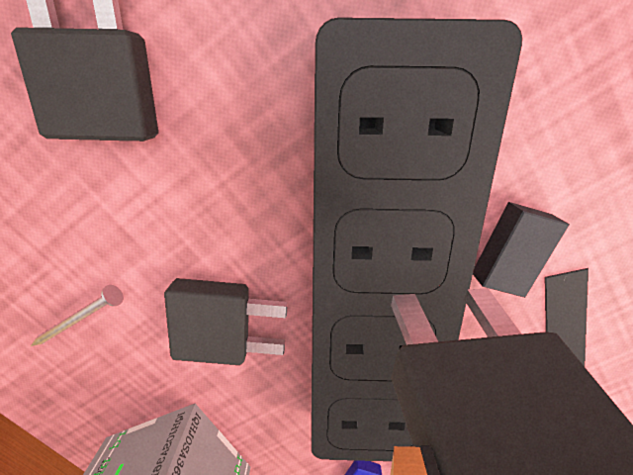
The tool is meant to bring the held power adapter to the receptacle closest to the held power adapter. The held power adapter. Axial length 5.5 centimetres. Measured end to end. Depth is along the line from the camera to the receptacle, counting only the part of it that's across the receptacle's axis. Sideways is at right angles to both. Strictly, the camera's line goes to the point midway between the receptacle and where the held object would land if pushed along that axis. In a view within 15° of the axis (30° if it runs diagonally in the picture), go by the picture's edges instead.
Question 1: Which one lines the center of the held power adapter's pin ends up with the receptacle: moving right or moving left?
Left

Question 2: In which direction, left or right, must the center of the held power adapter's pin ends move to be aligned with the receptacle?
Left

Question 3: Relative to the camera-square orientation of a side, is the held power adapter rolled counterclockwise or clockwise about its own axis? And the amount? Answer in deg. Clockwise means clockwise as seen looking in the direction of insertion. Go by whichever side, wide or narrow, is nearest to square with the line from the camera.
32 deg clockwise

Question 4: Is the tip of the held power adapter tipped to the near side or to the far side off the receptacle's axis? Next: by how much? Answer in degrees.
15 deg to the near side

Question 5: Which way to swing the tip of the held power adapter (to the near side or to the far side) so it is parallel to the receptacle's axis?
Far side

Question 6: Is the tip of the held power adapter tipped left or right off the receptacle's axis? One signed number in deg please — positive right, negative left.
-1

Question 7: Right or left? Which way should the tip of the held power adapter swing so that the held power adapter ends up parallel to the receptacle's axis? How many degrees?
1 deg right

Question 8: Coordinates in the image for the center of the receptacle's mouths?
x=392, y=253

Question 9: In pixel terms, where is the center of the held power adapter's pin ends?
x=439, y=295

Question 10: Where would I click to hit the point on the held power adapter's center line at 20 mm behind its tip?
x=472, y=355

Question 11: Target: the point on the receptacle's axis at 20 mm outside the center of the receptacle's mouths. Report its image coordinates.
x=403, y=281

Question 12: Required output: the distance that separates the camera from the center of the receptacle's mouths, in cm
13.3 cm

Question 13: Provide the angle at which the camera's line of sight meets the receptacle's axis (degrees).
28

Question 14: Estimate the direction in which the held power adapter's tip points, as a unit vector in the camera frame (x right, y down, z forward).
[-0.13, -0.59, 0.80]

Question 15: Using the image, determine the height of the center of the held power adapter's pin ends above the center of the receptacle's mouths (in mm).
30.3

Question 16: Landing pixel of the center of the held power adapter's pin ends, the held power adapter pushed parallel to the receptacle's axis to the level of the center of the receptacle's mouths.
x=414, y=250

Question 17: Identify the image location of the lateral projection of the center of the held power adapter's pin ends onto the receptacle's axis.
x=410, y=299
